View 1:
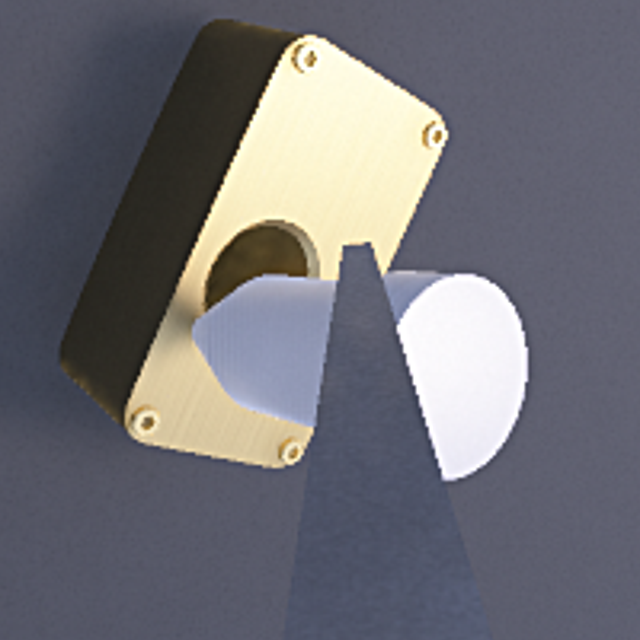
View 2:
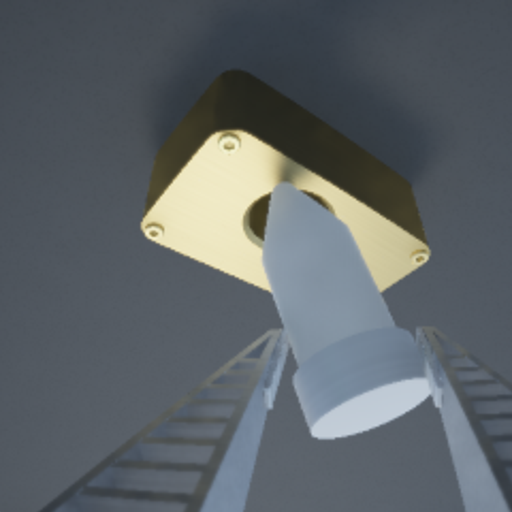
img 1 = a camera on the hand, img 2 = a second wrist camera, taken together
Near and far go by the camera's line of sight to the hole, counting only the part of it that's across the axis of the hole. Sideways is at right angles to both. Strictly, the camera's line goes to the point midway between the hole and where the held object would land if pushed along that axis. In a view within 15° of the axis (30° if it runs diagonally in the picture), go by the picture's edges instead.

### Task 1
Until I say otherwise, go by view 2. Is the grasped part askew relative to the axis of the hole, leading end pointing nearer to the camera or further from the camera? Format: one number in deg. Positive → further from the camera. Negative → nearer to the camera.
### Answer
-5
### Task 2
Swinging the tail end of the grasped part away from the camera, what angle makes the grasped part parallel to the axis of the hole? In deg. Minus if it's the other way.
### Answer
-5
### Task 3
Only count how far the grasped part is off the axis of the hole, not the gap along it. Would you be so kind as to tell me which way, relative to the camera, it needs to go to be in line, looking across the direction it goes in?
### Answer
Away from the camera
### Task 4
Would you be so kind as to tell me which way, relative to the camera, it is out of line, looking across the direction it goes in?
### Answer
Toward the camera
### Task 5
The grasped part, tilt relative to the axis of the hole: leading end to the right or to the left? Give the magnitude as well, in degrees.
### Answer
left, 15°
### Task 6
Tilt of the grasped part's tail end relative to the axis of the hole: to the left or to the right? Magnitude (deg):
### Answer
right, 15°
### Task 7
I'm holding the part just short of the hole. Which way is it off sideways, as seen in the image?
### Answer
Left.
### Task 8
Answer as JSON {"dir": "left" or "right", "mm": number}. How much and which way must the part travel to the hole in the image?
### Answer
{"dir": "right", "mm": 1.7}
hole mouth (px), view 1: (263, 287)
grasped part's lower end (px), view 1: (204, 331)
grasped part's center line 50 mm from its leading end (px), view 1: (352, 359)
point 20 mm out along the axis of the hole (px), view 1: (316, 318)
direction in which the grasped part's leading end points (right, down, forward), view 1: [-0.68, -0.05, 0.73]
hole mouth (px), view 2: (289, 223)
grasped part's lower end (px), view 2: (282, 190)
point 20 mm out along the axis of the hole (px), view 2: (292, 268)
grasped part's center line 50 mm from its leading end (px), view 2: (337, 322)
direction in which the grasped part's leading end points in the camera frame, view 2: [-0.34, -0.84, 0.43]
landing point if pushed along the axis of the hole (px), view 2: (282, 185)
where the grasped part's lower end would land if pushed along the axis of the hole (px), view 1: (199, 327)
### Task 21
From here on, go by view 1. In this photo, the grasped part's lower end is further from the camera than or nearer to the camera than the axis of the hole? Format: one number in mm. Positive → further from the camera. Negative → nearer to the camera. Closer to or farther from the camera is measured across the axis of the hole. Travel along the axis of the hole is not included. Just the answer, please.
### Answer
-9.6
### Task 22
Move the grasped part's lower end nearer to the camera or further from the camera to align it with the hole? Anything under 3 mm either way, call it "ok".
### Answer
further
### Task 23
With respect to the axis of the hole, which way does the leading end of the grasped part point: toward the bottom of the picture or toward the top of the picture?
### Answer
down
